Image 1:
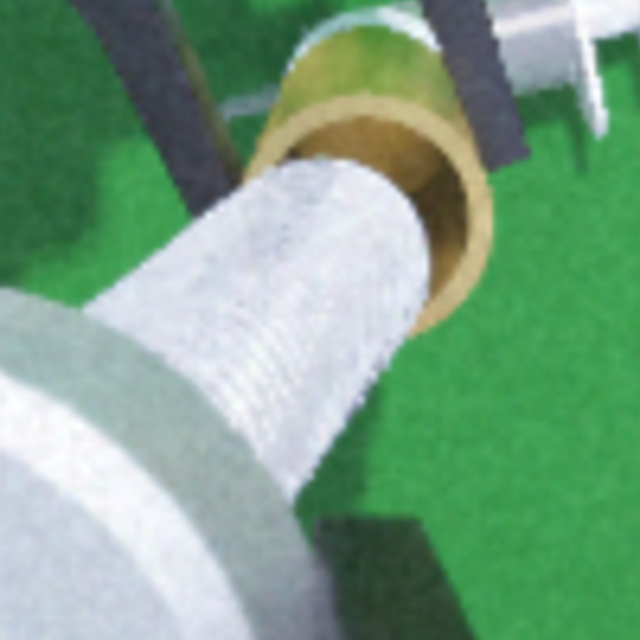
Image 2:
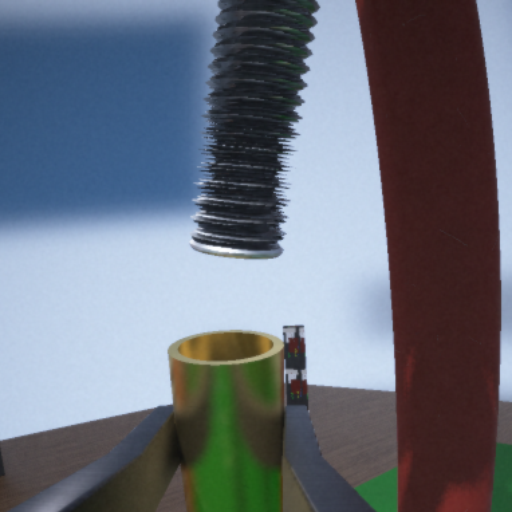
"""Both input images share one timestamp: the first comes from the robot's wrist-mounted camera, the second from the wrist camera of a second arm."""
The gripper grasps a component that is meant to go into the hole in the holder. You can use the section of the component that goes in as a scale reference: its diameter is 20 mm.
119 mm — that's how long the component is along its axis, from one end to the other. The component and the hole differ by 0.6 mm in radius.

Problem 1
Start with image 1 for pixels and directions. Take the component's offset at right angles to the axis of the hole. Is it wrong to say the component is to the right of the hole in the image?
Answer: Yes

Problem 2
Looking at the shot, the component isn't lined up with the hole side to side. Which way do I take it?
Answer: Right

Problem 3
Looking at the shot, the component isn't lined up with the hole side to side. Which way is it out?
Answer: Left

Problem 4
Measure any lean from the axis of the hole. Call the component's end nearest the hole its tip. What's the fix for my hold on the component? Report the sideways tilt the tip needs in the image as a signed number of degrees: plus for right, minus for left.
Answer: -8°

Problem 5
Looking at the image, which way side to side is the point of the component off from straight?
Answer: Right
